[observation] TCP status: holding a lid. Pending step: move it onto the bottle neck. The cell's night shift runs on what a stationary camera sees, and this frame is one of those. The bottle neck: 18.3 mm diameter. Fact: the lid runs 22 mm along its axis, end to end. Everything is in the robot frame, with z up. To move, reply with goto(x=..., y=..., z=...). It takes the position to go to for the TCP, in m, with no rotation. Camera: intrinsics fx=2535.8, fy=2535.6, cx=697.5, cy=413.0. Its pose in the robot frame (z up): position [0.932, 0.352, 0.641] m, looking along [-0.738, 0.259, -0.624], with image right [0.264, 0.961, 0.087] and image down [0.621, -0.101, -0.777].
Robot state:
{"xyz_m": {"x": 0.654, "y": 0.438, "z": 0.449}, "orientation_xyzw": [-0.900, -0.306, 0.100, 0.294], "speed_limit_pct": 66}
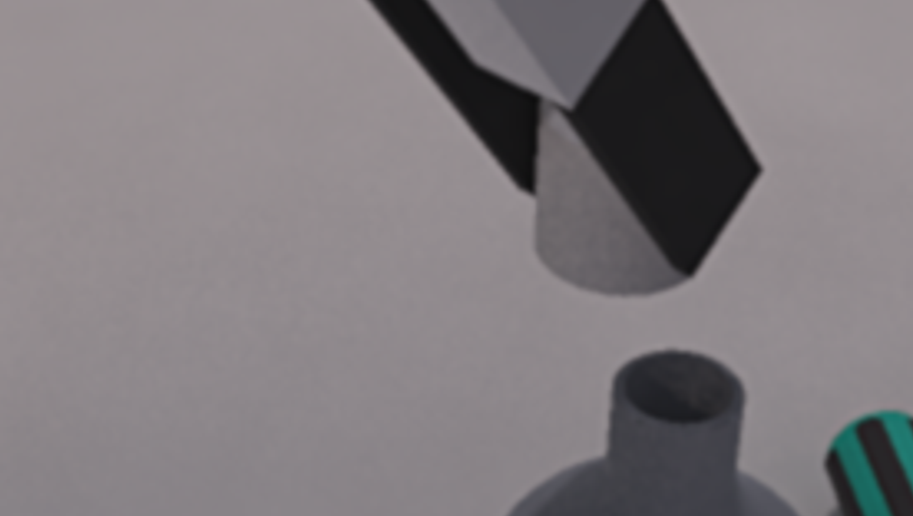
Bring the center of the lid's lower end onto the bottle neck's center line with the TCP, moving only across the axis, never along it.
goto(x=0.674, y=0.442, z=0.449)
